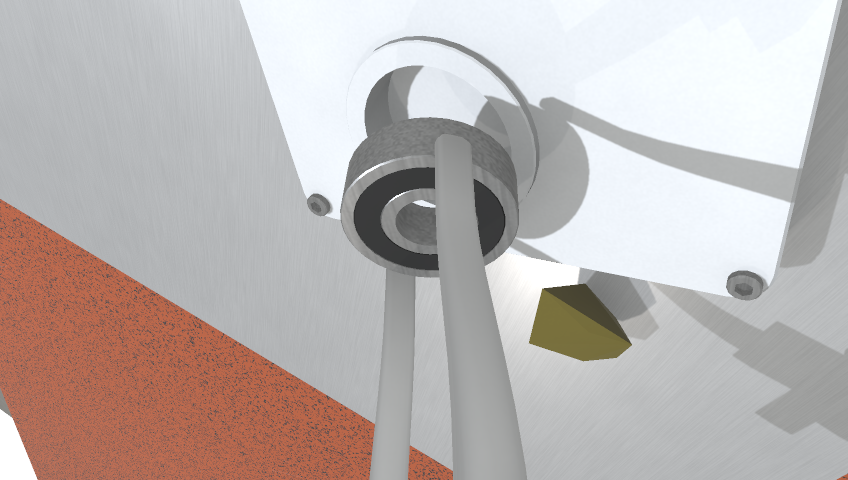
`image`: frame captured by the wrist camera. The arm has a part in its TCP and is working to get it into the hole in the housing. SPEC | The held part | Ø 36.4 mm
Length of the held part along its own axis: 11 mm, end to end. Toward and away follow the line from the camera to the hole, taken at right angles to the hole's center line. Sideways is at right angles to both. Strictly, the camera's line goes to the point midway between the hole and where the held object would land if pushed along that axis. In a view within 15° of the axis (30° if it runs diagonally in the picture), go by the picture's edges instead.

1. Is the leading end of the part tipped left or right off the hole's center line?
left
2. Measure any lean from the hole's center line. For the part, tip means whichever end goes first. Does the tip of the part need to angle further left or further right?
Further right
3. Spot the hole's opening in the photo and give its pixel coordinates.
[434, 142]
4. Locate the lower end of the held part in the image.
[431, 184]
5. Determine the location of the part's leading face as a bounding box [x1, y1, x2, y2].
[347, 117, 516, 240]
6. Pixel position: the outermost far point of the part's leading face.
[394, 233]
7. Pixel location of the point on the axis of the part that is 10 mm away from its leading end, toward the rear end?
[429, 219]
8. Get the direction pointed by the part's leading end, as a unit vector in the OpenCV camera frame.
[0.05, -0.75, 0.66]
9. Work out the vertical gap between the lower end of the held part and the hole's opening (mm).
12.3 mm
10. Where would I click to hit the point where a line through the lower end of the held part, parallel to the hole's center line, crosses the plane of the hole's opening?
[455, 154]
